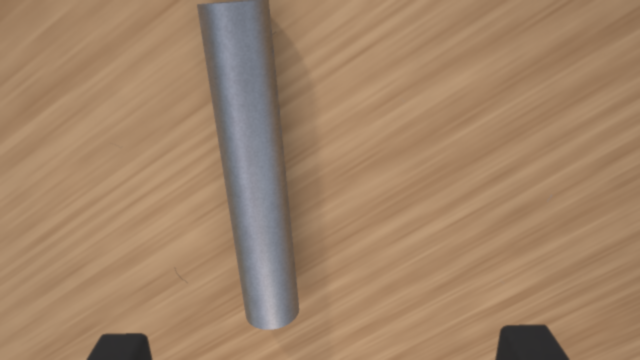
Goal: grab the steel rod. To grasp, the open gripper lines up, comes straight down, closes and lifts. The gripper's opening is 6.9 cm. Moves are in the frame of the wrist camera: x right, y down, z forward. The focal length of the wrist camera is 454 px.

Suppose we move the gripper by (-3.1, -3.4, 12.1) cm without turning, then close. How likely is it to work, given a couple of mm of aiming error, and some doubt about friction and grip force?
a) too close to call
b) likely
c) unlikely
c

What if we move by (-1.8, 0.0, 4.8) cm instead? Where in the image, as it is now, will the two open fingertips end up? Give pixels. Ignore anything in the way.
(151, 299) and (374, 294)

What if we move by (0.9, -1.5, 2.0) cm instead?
(221, 269) and (501, 263)

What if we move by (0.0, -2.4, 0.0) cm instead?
(154, 244) and (494, 236)

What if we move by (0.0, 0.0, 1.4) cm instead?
(175, 338) and (472, 332)

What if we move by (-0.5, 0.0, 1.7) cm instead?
(161, 334) and (448, 327)
